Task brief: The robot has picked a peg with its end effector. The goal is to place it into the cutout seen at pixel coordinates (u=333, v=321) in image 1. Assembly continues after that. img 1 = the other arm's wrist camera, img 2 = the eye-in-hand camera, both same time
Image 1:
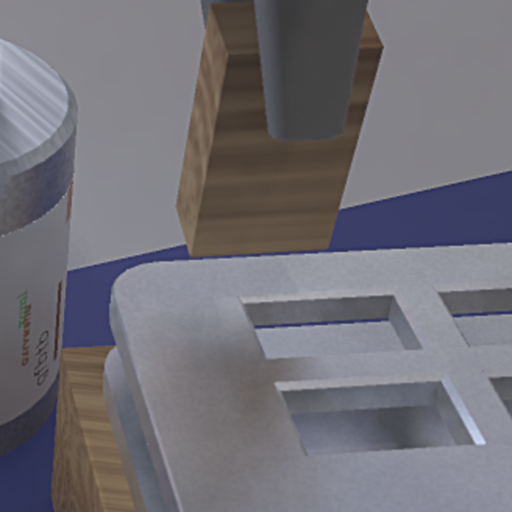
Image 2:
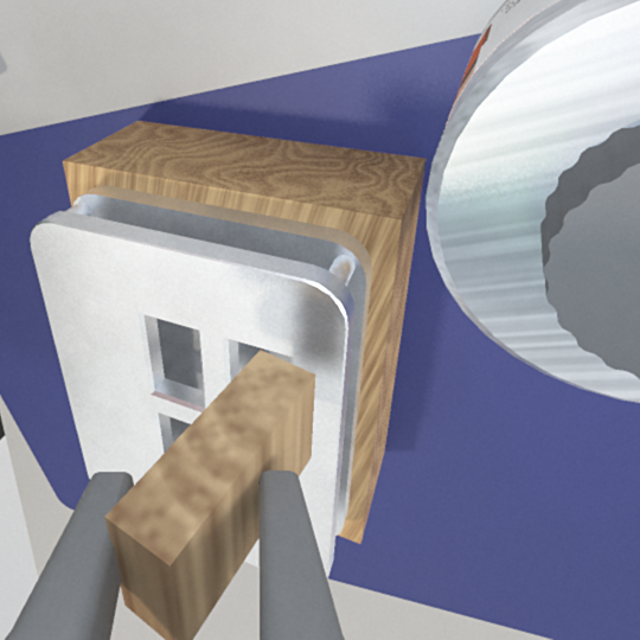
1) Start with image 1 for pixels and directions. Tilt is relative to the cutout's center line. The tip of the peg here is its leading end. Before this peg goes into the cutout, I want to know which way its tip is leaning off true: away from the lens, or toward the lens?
Away from the lens
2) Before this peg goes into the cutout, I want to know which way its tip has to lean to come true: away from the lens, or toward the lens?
Toward the lens
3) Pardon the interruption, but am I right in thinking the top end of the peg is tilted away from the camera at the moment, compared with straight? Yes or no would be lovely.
No
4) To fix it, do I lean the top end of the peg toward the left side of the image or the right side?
Left side
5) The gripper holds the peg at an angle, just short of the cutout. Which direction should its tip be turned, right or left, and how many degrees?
Right, 3 degrees
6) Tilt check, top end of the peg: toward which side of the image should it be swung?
Left
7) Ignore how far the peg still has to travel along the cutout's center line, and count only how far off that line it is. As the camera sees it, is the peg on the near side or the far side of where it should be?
the far side
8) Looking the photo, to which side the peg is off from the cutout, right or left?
Left
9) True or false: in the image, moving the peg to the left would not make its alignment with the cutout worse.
False
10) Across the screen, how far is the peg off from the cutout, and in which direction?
16.5 mm to the left
